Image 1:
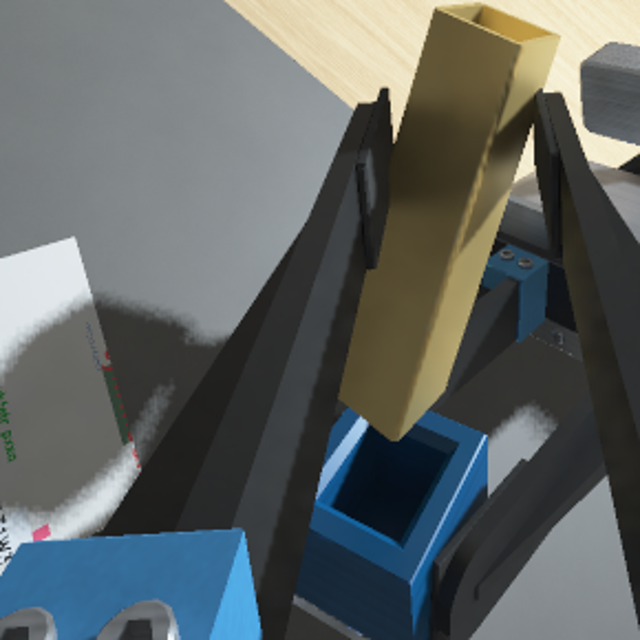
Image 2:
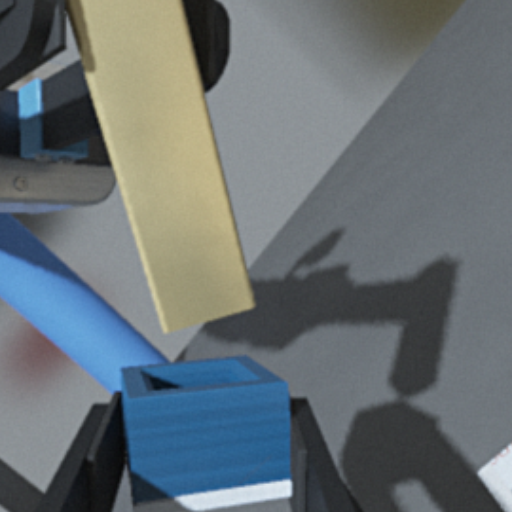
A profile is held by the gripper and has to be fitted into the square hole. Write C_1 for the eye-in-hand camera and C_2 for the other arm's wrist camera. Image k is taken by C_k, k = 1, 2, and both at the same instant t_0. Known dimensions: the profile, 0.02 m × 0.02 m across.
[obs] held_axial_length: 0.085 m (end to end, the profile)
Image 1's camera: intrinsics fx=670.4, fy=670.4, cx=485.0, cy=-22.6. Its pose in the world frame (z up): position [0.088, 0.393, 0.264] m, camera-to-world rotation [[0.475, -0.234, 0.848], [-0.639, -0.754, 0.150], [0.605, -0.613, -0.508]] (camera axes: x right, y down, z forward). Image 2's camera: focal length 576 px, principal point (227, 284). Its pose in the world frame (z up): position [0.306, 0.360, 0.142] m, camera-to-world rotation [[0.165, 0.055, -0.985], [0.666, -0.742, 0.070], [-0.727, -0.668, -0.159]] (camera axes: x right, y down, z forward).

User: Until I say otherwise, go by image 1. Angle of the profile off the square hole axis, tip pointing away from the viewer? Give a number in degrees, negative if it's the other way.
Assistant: -1

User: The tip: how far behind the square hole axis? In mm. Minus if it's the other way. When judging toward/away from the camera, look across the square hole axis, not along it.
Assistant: 5.3

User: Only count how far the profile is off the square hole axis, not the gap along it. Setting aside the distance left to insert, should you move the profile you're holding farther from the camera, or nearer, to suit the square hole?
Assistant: Nearer

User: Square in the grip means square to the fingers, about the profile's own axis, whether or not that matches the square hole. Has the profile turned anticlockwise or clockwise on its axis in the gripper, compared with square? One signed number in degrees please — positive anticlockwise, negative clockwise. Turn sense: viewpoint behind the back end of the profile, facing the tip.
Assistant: -30

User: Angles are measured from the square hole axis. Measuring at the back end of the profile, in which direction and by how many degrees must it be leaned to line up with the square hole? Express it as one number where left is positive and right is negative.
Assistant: +18°

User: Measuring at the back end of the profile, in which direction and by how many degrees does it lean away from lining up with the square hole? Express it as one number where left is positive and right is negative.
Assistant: -18°

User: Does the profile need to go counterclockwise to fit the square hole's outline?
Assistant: Yes

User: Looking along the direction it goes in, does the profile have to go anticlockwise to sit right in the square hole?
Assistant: Yes
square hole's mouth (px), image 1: (384, 469)
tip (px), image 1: (386, 386)
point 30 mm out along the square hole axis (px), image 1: (376, 354)
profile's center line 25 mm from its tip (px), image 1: (417, 286)
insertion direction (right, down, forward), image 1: [0.01, 0.97, 0.26]
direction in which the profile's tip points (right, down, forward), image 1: [-0.29, 0.94, 0.16]
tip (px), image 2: (204, 305)
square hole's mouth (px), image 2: (195, 373)
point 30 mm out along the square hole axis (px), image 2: (188, 243)
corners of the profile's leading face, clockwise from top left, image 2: (157, 304), (238, 280), (257, 306), (163, 334)
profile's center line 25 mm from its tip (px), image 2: (174, 195)
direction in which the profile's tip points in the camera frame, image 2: [0.24, 0.92, 0.31]
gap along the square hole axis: 16.2 mm
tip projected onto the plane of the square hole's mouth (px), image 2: (208, 377)
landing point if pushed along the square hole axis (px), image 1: (389, 445)

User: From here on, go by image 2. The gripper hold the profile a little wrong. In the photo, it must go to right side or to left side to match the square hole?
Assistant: Left side

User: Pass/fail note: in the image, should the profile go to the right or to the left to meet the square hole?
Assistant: To the left
